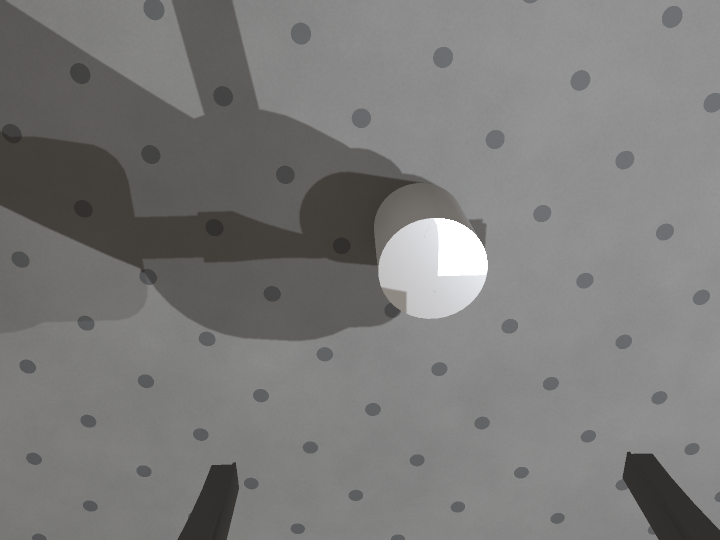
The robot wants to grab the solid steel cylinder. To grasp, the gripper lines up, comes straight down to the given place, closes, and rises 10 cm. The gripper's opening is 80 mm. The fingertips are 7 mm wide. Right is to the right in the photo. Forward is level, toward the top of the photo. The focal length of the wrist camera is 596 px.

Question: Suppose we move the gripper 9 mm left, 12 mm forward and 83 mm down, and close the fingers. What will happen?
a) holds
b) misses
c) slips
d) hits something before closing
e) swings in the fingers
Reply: a

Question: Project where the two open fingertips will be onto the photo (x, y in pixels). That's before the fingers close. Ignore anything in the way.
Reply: (251, 266) and (496, 260)

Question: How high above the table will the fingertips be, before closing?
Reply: 23 mm

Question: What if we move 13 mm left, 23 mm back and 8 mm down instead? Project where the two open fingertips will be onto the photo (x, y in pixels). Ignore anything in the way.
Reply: (193, 529) and (536, 519)

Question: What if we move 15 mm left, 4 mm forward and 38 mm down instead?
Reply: (204, 361) and (509, 353)

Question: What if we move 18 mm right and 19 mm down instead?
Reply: (327, 419) and (666, 410)

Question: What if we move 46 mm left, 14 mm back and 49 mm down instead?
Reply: (112, 394) and (387, 387)
